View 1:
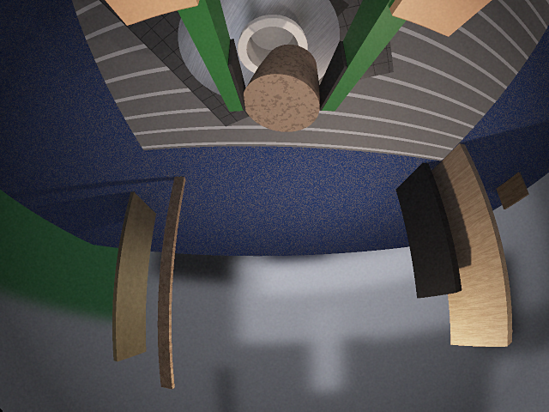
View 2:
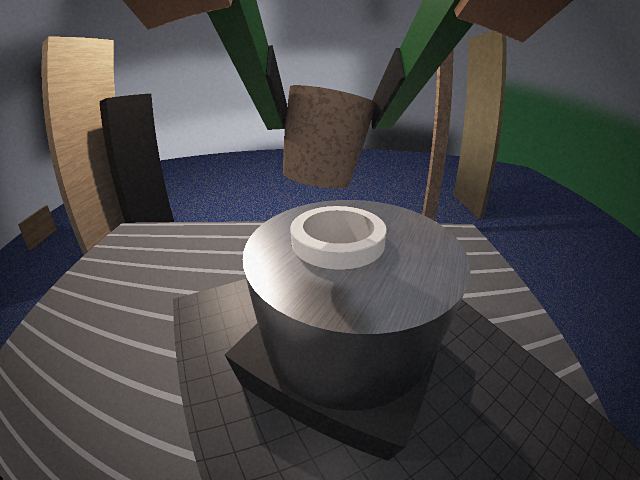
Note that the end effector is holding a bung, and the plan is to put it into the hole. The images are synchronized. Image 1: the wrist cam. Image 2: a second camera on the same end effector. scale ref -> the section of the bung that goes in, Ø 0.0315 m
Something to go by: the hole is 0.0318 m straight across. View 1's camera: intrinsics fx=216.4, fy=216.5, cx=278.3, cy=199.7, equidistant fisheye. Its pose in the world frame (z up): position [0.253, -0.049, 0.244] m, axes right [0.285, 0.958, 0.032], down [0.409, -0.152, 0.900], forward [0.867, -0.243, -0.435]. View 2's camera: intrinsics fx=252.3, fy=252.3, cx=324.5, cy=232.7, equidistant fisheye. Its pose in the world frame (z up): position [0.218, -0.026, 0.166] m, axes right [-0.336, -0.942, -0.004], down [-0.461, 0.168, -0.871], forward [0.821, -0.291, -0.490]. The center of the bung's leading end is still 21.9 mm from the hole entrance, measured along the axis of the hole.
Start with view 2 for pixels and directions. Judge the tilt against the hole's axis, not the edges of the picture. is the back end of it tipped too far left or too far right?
right
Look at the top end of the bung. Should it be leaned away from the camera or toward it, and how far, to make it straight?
Toward the camera, 3 degrees
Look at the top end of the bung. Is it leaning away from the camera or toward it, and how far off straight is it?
Away from the camera, 3 degrees
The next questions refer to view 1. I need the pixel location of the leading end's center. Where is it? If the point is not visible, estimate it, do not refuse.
(290, 66)
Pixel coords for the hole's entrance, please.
(272, 49)
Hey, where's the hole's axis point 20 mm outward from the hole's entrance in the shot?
(272, 63)
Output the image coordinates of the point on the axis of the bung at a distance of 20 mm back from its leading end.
(285, 86)
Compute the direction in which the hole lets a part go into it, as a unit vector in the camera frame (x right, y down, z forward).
[-0.03, -0.90, 0.44]
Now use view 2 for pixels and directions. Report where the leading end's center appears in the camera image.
(316, 177)
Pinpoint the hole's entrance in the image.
(338, 224)
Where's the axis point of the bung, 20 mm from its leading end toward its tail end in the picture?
(325, 129)
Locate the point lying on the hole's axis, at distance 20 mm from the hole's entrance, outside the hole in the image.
(339, 181)
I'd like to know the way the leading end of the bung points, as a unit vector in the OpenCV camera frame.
[-0.19, 0.88, 0.44]
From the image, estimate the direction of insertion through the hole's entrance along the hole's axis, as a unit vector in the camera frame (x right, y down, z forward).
[0.00, 0.87, 0.49]
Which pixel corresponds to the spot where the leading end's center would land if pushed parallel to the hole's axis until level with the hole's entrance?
(317, 224)
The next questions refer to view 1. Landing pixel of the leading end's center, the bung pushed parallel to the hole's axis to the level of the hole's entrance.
(288, 50)
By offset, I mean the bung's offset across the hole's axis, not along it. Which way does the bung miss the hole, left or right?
right
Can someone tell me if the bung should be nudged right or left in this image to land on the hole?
It should be nudged left.
